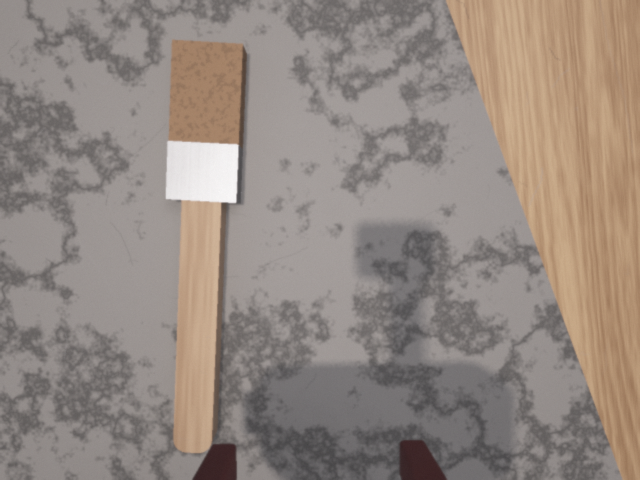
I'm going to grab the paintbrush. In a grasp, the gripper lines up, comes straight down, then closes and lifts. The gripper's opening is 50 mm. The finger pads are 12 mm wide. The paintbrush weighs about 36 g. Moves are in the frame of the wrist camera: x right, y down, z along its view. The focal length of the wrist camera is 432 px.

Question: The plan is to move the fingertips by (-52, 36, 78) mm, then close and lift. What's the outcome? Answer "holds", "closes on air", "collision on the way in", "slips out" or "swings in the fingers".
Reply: slips out
